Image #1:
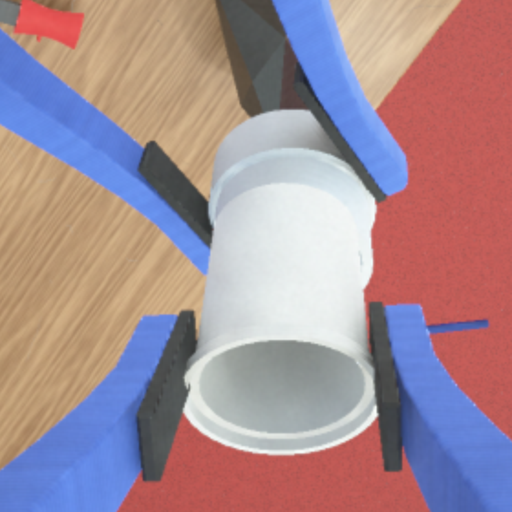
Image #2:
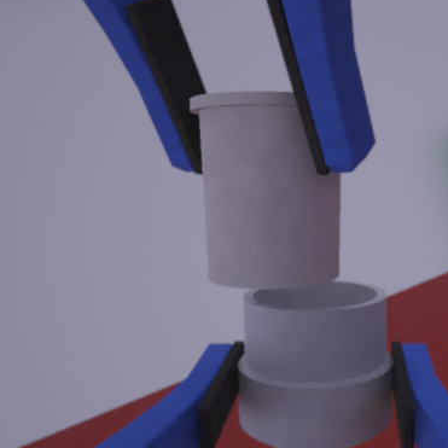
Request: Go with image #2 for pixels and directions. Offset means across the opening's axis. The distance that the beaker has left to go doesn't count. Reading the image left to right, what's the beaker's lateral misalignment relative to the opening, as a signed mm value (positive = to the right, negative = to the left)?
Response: -8.2 mm
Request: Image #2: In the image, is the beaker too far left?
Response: Yes
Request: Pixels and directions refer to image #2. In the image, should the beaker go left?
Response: No
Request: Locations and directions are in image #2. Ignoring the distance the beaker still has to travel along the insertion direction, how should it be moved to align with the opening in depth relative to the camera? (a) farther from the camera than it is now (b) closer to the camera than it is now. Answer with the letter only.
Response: a
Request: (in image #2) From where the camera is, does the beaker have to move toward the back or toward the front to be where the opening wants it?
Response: back
